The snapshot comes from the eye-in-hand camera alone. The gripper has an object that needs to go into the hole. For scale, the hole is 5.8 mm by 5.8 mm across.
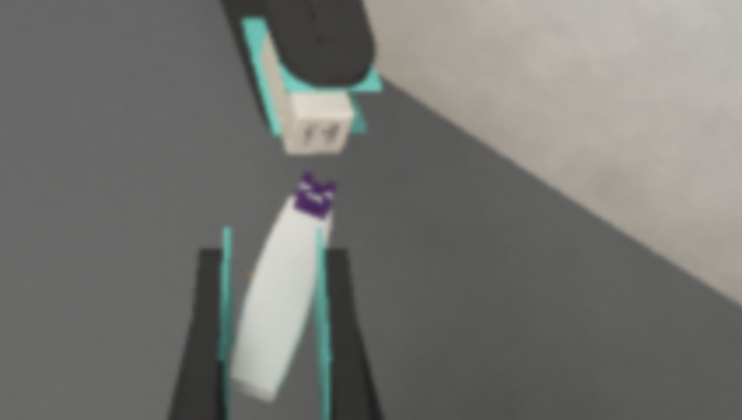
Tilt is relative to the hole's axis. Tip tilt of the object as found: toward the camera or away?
As found, the tip is tilted 19° away from the camera.
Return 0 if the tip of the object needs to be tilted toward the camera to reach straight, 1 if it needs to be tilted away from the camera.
0
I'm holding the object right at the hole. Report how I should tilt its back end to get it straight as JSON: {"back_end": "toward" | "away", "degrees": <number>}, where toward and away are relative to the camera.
{"back_end": "away", "degrees": 19}
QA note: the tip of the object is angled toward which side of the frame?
Right
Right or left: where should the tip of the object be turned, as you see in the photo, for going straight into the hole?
left
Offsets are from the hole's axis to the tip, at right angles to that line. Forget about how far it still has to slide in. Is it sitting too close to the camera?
Yes
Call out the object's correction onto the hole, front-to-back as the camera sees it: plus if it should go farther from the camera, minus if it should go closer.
+4 mm
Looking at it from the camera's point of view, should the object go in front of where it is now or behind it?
behind
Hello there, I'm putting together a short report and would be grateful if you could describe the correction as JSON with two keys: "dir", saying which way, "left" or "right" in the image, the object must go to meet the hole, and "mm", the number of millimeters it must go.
{"dir": "right", "mm": 3}
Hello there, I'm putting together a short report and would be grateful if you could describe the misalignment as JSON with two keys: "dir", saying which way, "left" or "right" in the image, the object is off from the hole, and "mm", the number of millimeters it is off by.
{"dir": "left", "mm": 3}
